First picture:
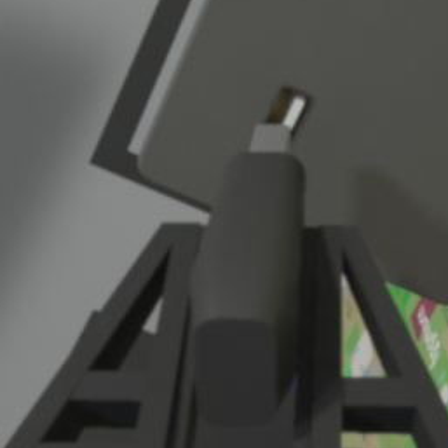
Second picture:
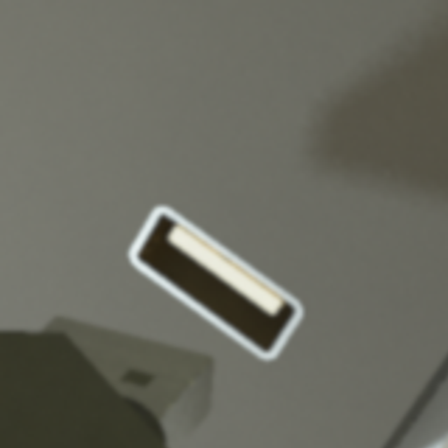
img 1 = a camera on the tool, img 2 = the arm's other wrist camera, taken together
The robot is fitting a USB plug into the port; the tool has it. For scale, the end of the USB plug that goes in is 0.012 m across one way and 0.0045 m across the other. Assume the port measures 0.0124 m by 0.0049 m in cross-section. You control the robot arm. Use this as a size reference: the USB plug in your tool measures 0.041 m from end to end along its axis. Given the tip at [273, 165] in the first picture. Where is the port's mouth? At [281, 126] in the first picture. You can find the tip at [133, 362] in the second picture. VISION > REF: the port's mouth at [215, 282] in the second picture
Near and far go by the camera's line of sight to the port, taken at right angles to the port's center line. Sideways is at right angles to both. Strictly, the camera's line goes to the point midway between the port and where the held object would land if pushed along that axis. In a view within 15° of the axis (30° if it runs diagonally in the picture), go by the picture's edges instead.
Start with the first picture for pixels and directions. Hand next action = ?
Twist the USB plug 24 degrees clockwise, as seen from its tail end. Then guide it straight in.
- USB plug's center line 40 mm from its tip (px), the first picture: [237, 365]
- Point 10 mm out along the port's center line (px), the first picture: [276, 152]
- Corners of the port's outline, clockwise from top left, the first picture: [283, 84], [313, 98], [279, 167], [250, 154]
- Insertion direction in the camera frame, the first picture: [0.02, -0.29, 0.96]
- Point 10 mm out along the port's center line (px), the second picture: [160, 336]
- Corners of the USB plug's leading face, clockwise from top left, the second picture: [56, 313], [216, 355], [211, 413], [53, 370]
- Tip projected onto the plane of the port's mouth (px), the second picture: [215, 282]
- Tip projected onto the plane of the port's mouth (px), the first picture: [281, 126]
